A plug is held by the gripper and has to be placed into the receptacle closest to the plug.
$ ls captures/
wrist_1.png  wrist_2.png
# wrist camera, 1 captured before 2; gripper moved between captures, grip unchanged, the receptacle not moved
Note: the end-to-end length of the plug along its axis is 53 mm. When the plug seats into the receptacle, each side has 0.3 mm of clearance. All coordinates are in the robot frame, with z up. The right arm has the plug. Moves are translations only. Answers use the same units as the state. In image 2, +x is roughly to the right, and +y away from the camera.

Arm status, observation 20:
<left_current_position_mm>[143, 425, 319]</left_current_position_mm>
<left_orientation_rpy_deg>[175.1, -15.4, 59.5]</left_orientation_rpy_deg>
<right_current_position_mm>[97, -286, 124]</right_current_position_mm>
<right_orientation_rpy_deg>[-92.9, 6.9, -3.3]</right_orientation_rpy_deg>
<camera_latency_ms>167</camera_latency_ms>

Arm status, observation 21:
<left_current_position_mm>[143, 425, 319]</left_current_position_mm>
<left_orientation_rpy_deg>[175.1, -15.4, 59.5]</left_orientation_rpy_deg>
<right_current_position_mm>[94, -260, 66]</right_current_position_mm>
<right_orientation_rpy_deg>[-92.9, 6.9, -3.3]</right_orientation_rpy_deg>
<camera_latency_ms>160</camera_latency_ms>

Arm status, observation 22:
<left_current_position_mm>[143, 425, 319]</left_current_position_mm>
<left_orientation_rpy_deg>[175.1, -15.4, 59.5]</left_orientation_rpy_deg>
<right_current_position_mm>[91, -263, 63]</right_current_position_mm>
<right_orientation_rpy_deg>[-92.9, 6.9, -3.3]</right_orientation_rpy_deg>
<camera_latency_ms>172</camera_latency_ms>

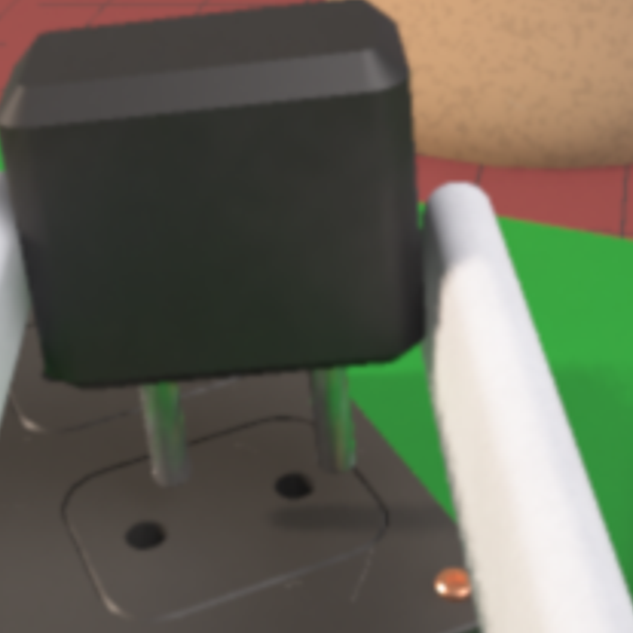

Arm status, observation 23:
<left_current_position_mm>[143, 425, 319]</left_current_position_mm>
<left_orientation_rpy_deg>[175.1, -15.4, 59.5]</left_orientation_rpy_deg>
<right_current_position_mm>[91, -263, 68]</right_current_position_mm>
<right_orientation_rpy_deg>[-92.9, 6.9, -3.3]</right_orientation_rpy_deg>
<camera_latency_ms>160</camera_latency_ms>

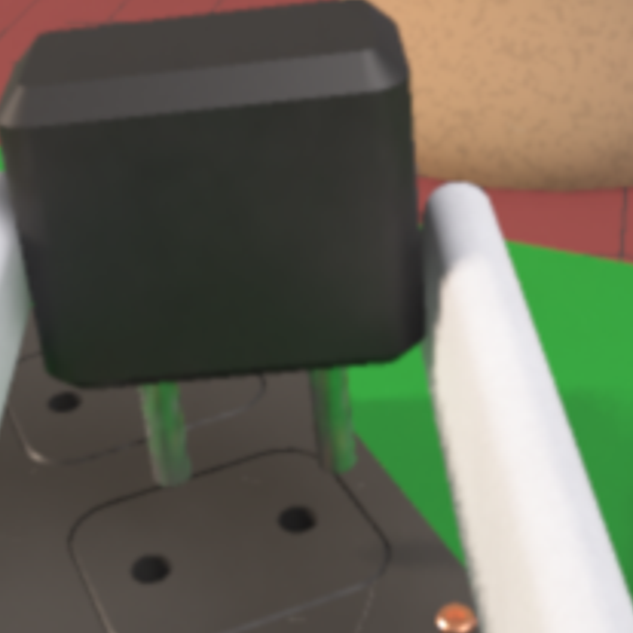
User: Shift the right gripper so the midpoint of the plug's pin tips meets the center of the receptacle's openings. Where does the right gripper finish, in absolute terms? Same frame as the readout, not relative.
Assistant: [87, -262, 57]

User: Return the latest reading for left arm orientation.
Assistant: [175.1, -15.4, 59.5]

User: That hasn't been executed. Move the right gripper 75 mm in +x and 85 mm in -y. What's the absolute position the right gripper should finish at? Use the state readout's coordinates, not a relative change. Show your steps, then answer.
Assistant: Now at [91, -263, 68]
Move by [75, -85, 0]
x: 91 + 75 = 166
y: -263 - 85 = -348
z: 68 + 0 = 68
Answer: [166, -348, 68]
